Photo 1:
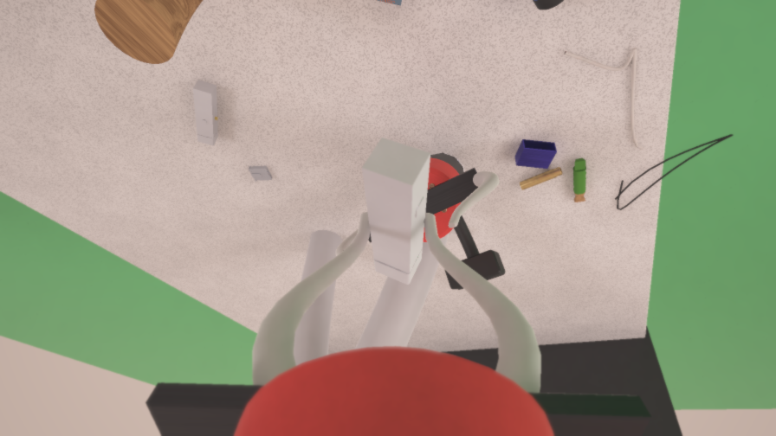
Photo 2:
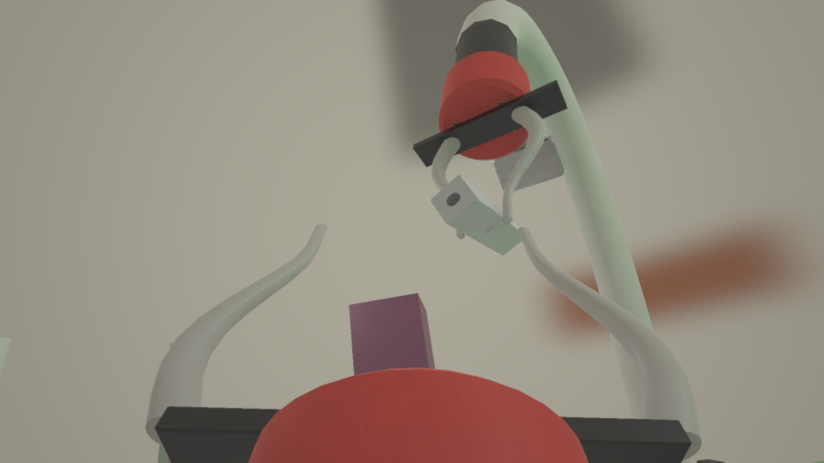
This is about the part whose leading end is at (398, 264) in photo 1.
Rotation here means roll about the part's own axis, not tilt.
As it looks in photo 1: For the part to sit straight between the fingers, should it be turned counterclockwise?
Yes
